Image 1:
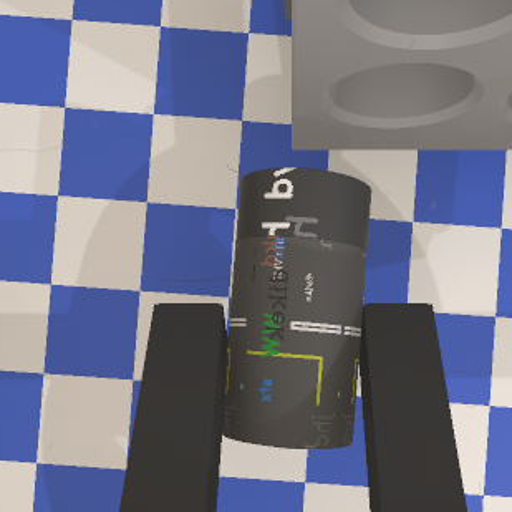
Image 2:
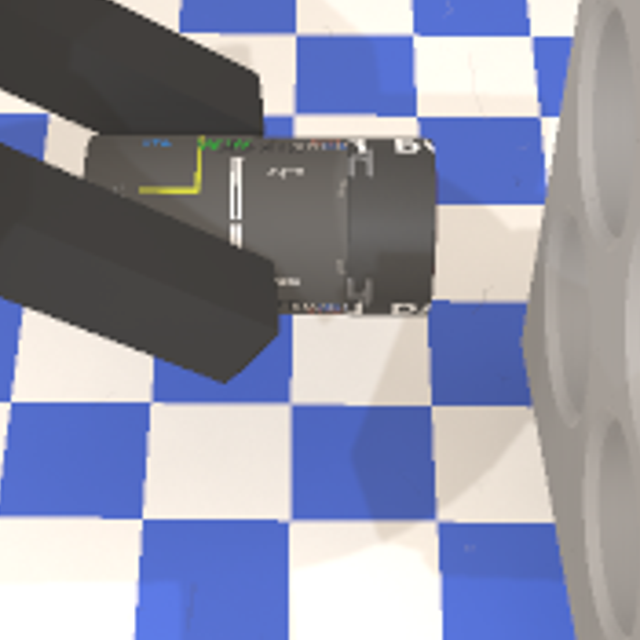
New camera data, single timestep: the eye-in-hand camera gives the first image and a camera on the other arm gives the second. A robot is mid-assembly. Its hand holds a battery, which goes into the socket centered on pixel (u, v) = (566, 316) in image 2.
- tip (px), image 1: (306,186)
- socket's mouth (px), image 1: (400,99)
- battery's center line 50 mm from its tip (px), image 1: (286,438)
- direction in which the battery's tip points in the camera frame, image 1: [0.08, -1.00, 0.02]
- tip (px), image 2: (430,227)
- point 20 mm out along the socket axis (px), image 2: (424,322)
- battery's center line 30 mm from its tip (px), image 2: (227,225)
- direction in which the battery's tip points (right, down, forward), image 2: [1.00, 0.01, -0.01]
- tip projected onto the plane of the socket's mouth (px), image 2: (545,222)
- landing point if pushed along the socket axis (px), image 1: (306,100)
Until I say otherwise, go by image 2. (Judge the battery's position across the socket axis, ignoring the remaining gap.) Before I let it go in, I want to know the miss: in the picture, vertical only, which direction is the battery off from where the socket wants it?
Up
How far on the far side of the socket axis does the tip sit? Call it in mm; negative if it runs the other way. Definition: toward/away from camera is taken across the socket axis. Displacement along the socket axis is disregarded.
13
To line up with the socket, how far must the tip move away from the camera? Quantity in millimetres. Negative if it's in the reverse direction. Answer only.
-13
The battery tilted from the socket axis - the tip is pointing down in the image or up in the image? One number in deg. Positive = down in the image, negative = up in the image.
3
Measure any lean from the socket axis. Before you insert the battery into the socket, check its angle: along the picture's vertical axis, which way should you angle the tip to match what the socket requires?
Up
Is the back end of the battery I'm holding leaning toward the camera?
No.
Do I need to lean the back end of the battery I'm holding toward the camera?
Yes.
